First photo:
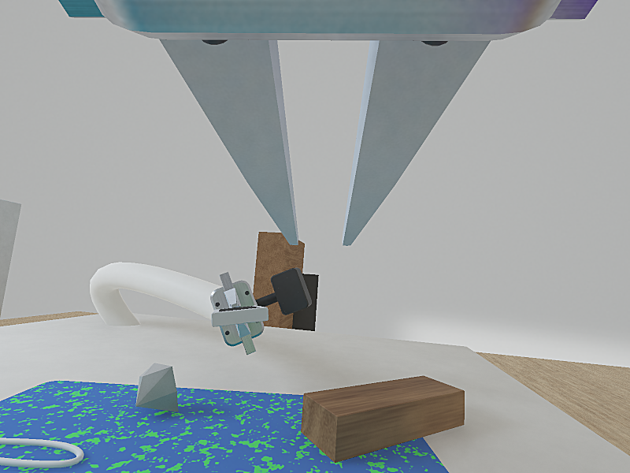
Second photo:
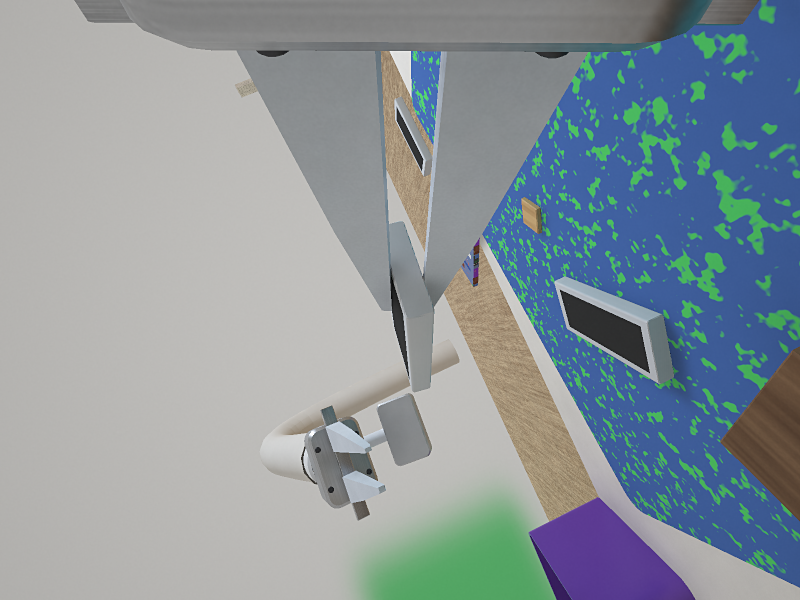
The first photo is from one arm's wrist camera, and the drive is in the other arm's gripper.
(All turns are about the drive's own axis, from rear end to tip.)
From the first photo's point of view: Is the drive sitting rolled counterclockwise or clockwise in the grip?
Clockwise
